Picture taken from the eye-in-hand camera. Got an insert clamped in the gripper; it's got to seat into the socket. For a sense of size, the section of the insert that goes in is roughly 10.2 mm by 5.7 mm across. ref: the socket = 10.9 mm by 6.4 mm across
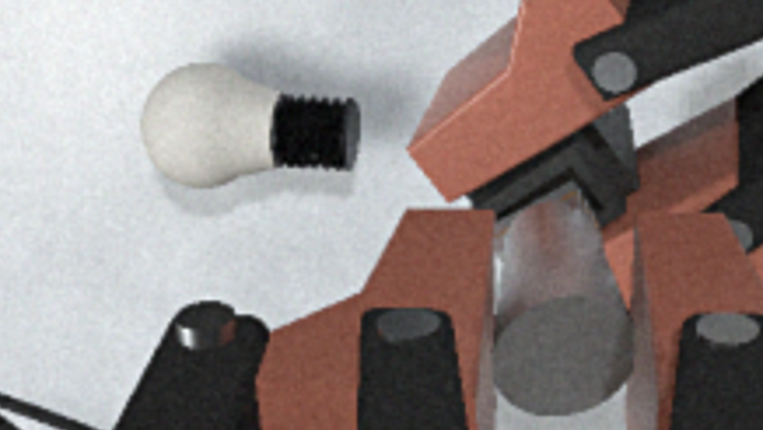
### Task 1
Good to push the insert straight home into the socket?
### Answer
No. Tilt the insert's back end 3° left and 3° farther from the camera, pivoting on its tip. Roll it 5° counterclockwise, as seen from its back end. Then guide it straight in.
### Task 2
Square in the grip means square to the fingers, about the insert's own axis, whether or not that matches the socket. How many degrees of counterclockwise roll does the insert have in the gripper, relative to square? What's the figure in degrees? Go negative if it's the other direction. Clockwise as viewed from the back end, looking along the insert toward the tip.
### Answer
31
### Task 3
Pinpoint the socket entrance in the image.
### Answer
(548, 213)
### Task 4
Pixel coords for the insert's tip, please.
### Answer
(546, 220)
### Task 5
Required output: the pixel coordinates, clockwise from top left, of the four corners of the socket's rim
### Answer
(493, 218), (571, 167), (602, 209), (526, 258)
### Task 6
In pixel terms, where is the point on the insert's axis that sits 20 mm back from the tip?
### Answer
(557, 299)
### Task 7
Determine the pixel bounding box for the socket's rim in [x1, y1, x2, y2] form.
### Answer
[493, 167, 602, 258]
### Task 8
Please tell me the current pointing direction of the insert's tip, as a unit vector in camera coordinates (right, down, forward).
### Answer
[-0.07, -0.34, 0.94]
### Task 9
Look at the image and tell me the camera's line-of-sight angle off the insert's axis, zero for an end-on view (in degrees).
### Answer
23
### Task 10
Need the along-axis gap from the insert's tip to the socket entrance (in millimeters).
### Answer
2.3
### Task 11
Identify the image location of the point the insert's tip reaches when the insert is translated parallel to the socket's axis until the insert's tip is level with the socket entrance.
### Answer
(546, 211)
